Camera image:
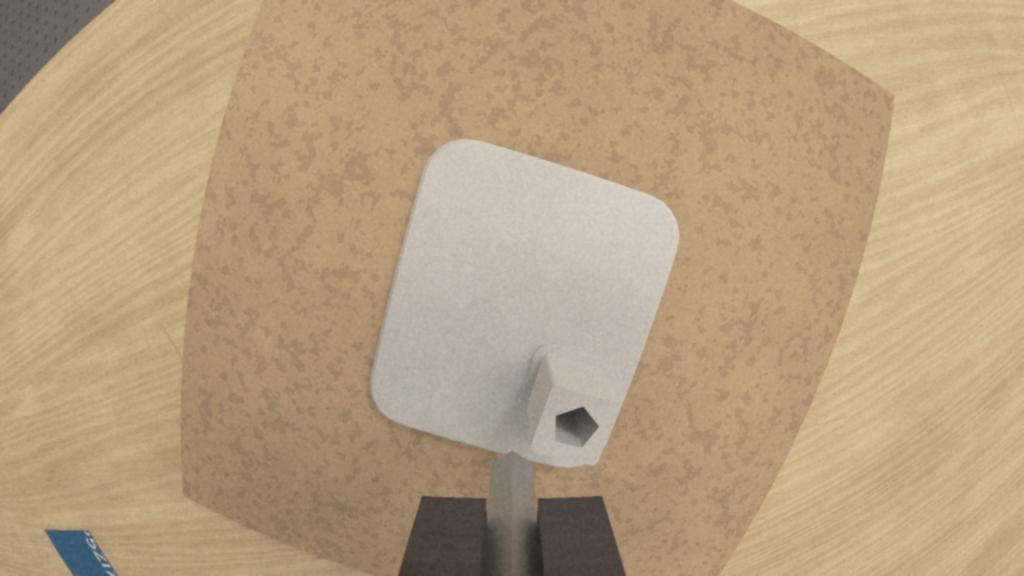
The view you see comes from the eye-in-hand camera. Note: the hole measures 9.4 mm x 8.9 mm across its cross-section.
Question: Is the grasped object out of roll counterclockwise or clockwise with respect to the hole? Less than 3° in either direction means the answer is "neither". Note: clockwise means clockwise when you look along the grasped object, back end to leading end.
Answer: counterclockwise

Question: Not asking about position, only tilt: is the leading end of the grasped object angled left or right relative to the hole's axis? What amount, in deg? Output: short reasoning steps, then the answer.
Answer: Leading end at (512, 469)
20 mm back along its center line: (512, 532)
If it were straight, that would be at (512, 532)
The difference has a component of 0.0 px right
At about 6.34 px/mm, that's 0.0 / 6.34 = 0.0 mm
Its back end leans asin(0.0 / 20) = 0° that way
Answer: 0°

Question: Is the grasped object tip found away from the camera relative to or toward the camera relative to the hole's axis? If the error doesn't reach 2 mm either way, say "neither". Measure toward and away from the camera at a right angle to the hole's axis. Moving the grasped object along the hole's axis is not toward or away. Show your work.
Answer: Leading end at (512, 469), hole at (575, 427)
Gap along the axis ≈ 4.4 mm
Pushed straight in, it lands at (512, 458)
Its miss has a component of 21.7 px away from the camera
Scale that way ≈ 4.32 px/mm
Offset = 21.7 / 4.32 = 5.0 mm
Answer: away
